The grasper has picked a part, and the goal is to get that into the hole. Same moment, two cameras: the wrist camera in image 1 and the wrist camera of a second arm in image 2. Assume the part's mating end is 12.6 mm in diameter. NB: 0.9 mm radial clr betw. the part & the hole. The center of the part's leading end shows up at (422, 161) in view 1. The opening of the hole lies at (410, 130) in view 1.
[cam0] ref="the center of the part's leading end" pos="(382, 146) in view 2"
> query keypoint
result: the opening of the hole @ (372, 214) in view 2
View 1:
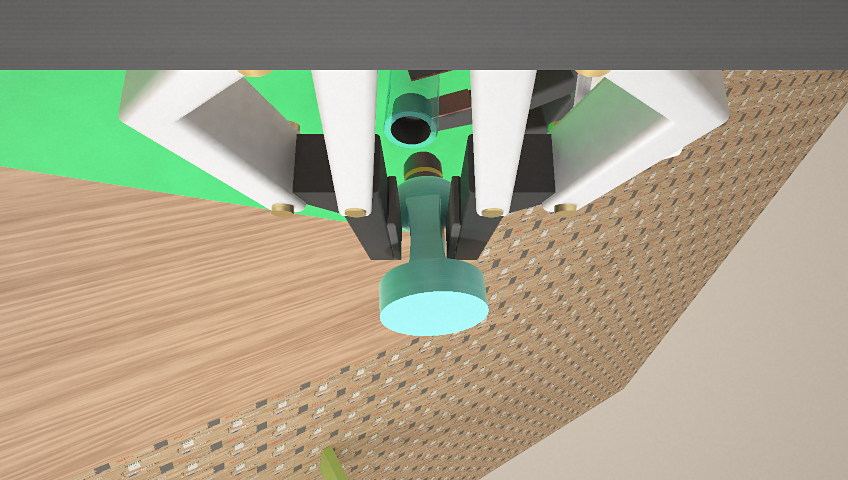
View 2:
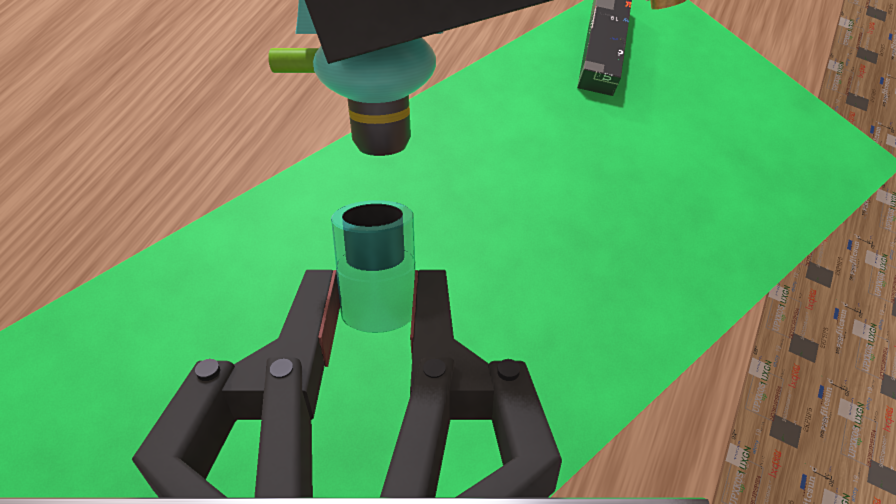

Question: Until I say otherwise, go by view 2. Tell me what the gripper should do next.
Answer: Swing the part's rear end 6° away from the viewer, pivoting on its leading end. Shift the part 3 mm to the left and 6 mm away from the viewer. Then guide it straight in.
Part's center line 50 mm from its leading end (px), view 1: (433, 299)
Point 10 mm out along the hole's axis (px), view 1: (409, 152)
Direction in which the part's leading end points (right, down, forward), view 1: [-0.06, -0.85, 0.53]
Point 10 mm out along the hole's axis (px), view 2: (369, 174)
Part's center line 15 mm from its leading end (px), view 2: (376, 76)
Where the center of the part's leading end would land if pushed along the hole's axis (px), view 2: (386, 223)
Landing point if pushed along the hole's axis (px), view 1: (424, 121)
